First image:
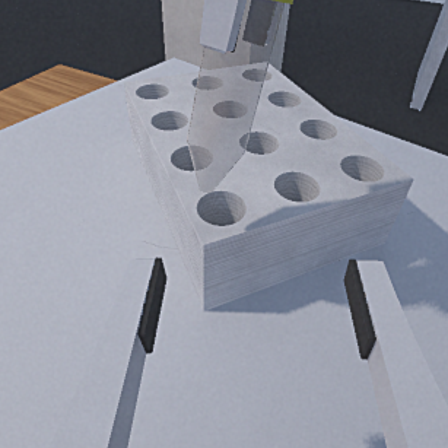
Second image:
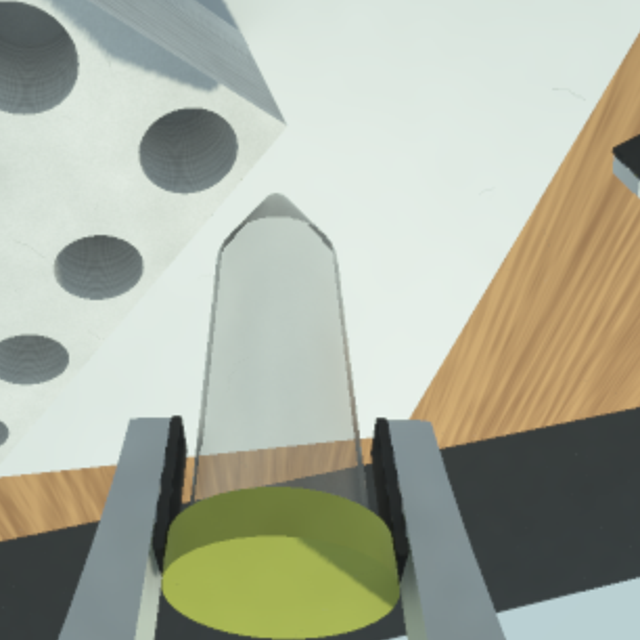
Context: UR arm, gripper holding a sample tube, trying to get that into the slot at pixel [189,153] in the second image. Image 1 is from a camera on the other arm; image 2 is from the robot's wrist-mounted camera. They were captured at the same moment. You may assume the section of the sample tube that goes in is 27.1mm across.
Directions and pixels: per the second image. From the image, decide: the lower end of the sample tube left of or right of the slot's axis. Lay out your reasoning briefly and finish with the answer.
Tip at (276, 204), slot at (189, 153)
Gap along the axis ≈ 28.0 mm
Pushed straight in, it lands at (251, 144)
Its miss has a component of 62.4 px right
Scale that way ≈ 3.54 px/mm
Offset = 62.4 / 3.54 = 17.6 mm
Final answer: right

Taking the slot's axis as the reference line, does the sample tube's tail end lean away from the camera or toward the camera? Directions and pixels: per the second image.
toward

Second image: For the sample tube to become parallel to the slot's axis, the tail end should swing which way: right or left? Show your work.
Tip at (276, 204)
50 mm back along its center line: (277, 352)
If it were straight, that would be at (339, 360)
The difference has a component of 56.6 px left
At about 5.16 px/mm, that's 56.6 / 5.16 = 11.0 mm
Its tail end leans asin(11.0 / 50) = 13° that way, so its tip points right
Final answer: right
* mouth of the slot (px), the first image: (221, 207)
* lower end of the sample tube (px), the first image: (206, 189)
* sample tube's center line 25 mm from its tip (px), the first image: (216, 142)
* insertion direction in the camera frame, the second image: [-0.20, -0.69, 0.70]
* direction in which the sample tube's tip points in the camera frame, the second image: [0.05, -0.65, 0.76]
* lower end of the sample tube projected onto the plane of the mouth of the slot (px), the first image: (205, 228)

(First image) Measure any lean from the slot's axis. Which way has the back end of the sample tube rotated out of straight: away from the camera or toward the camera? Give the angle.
Away from the camera, 11°

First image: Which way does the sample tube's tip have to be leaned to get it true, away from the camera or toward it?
Away
